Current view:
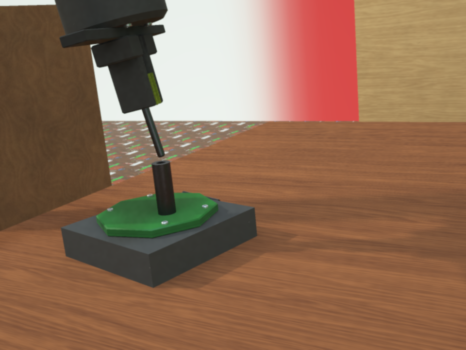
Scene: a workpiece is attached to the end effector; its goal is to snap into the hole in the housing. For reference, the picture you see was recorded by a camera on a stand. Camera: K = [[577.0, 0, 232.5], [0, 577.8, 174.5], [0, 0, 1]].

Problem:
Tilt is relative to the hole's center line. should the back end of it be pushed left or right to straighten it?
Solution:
right

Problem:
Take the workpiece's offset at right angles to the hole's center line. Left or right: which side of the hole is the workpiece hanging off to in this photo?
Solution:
right

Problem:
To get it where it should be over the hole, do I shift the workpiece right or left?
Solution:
left

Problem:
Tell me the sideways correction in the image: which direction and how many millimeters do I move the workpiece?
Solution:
Left, 1.2 mm
